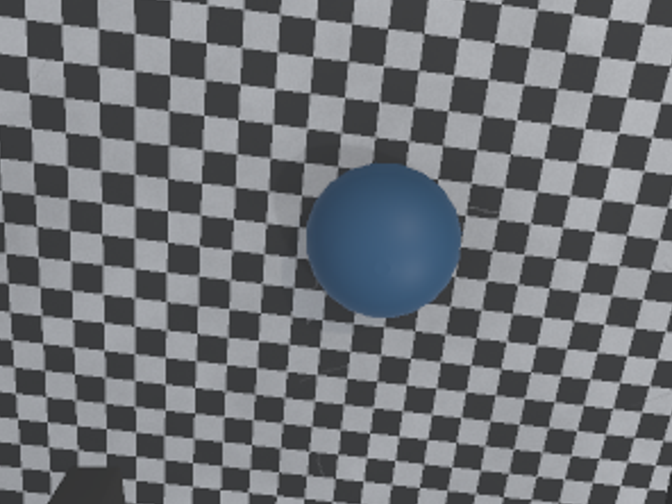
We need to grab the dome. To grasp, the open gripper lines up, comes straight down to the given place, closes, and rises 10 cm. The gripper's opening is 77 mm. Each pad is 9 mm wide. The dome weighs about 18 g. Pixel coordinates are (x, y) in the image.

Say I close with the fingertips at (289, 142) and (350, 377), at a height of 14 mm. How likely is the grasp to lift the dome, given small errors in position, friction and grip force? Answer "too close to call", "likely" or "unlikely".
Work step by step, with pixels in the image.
Way in: clear.
The fingers overlap it by 5 mm from their tips.
They meet a corner or a slope.
That's too steep for friction to hold.
Answer: unlikely
